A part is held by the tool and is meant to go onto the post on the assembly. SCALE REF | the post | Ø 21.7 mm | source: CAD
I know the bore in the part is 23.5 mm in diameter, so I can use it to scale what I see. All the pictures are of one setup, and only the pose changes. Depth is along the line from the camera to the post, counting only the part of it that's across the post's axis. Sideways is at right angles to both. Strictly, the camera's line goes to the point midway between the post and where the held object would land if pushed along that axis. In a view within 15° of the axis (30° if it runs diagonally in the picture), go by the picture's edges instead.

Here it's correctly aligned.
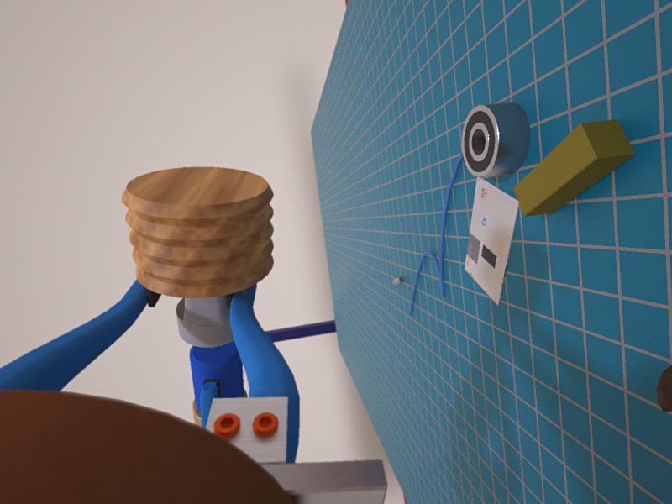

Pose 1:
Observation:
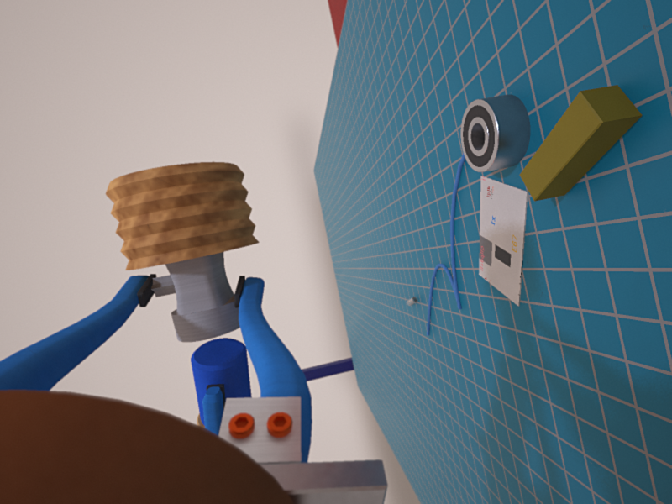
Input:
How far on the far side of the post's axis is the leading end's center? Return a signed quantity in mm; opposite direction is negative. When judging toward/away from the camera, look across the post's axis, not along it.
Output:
2

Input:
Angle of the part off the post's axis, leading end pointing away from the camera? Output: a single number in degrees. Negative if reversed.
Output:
-17.1

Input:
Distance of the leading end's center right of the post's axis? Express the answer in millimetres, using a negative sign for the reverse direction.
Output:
-1

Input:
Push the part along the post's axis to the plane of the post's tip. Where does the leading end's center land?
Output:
[216, 348]

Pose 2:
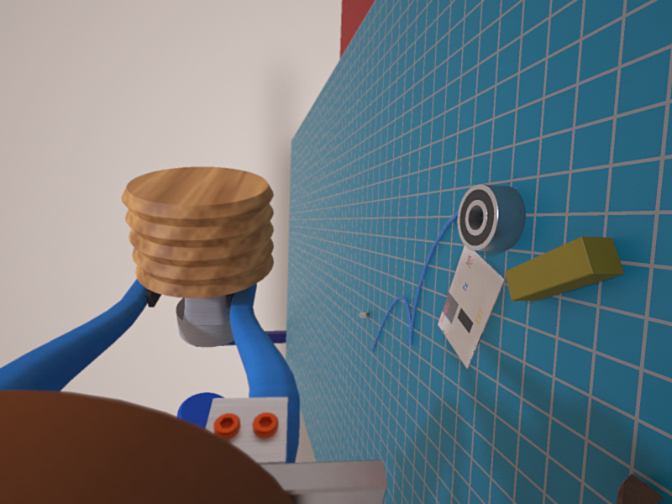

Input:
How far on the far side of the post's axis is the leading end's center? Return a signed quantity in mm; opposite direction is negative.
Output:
17

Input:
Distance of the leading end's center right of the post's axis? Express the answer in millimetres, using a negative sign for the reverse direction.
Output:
-2

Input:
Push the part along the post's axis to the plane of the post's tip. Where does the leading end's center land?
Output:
[205, 379]

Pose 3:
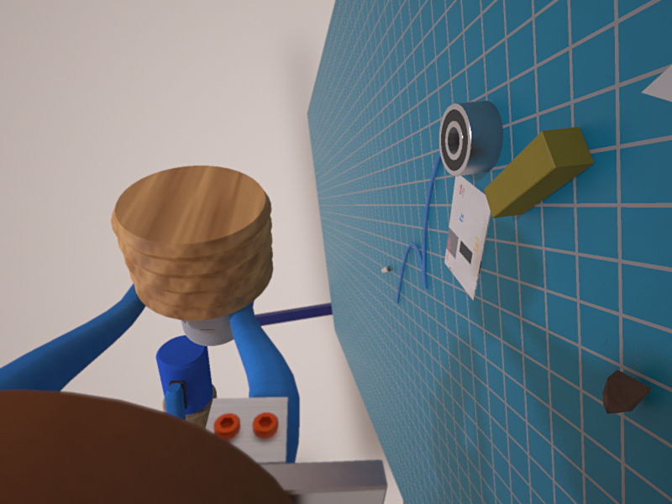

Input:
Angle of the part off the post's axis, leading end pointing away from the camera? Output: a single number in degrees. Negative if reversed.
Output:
10.7

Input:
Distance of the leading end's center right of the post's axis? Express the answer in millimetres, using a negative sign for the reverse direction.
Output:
16

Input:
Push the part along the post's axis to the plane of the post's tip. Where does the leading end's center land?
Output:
[219, 349]

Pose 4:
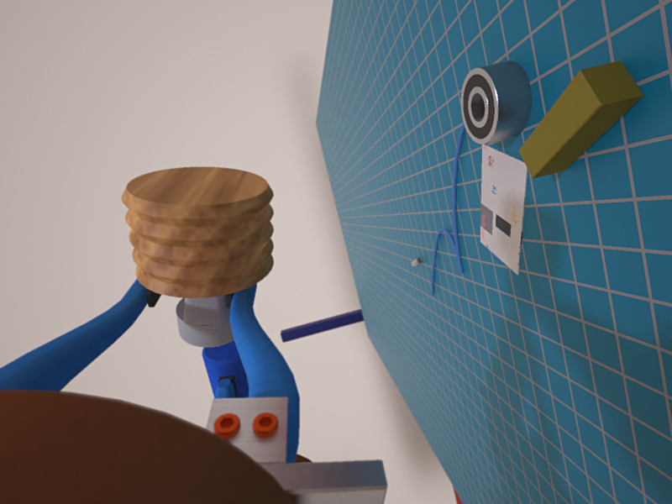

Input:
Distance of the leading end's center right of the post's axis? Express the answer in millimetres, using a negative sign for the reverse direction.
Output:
-3

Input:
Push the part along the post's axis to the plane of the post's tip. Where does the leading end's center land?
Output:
[219, 346]

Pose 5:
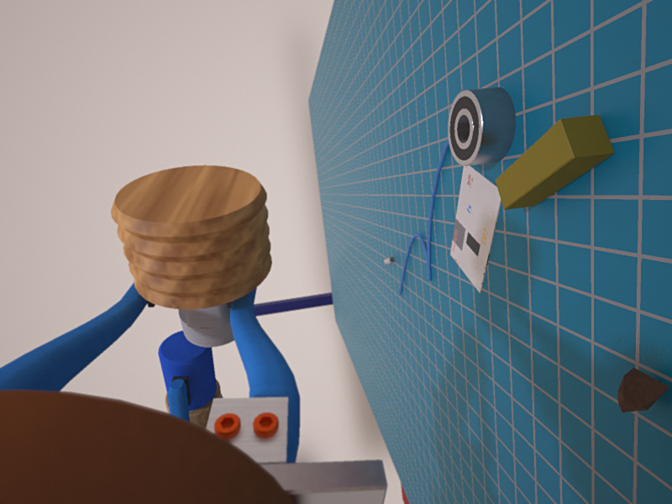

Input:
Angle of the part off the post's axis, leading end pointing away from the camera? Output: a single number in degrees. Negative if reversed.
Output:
1.4

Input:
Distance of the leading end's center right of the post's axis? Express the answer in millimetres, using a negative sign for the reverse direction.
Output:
14

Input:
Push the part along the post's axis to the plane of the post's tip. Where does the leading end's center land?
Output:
[219, 343]

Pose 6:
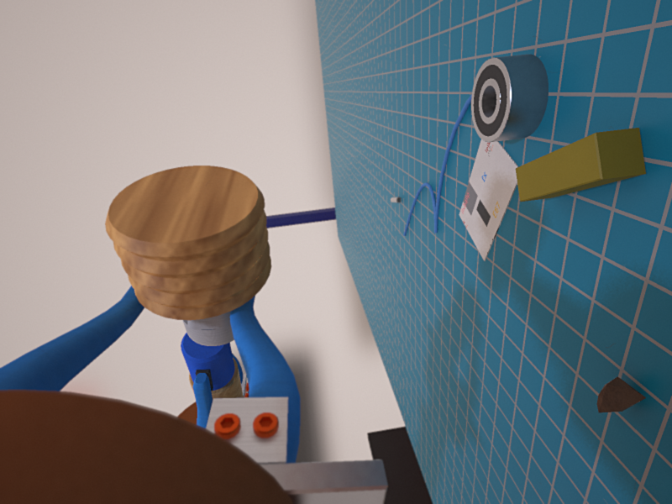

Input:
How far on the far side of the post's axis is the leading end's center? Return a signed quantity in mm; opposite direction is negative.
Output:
-5

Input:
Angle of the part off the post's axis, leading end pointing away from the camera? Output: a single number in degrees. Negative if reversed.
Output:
-6.1

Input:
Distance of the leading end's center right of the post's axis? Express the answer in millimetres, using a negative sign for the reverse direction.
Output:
8

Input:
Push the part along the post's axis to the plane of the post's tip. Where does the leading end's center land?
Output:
[224, 344]

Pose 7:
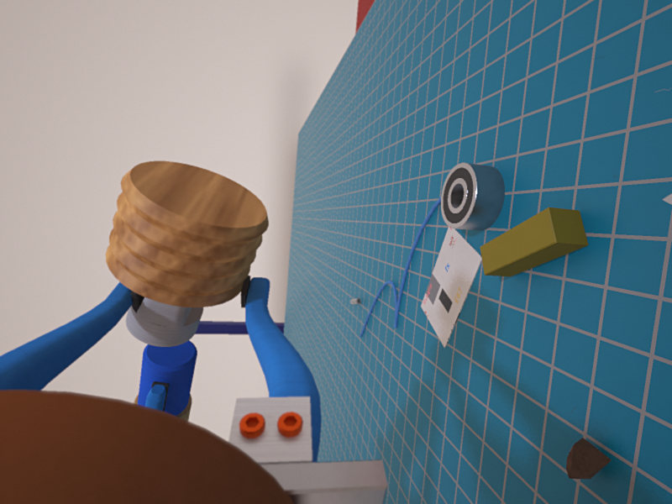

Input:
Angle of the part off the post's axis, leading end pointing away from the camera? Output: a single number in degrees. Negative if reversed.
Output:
2.8

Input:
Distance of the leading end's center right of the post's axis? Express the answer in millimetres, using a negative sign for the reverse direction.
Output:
-5

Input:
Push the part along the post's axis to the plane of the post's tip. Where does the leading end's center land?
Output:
[159, 349]
